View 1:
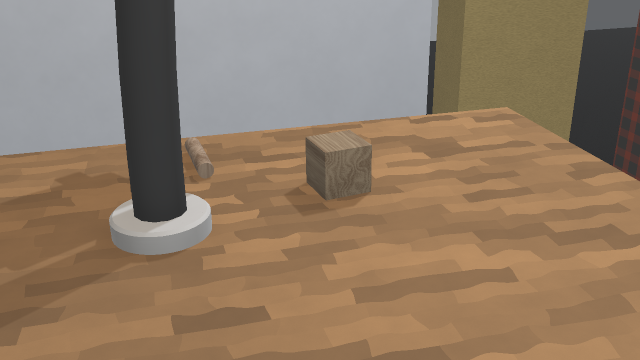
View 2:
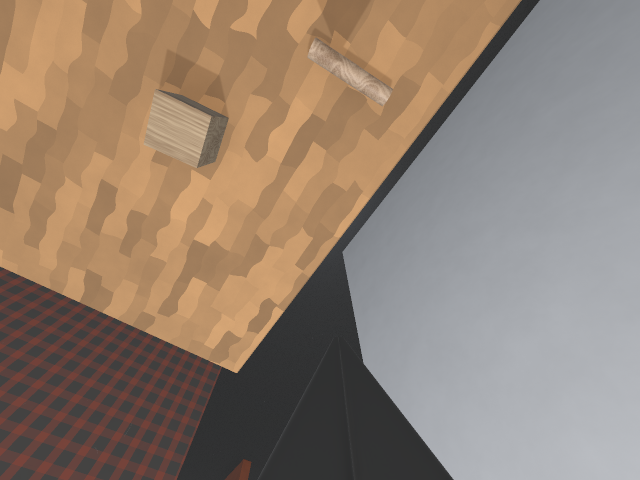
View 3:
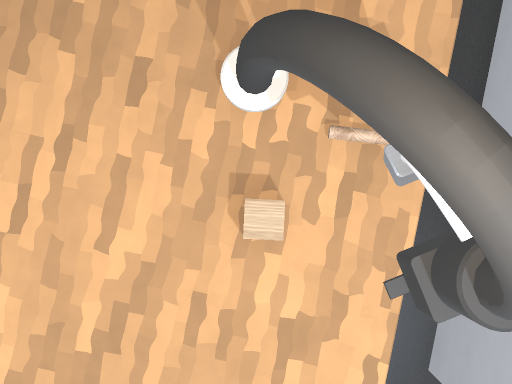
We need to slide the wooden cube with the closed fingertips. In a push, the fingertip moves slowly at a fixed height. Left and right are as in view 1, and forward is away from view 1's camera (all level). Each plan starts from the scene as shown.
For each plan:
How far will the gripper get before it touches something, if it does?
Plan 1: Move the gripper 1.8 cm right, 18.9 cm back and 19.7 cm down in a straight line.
About 22.9 cm
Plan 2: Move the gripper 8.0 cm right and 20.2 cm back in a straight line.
All the way
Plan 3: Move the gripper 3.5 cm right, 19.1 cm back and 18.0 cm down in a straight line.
About 24.2 cm
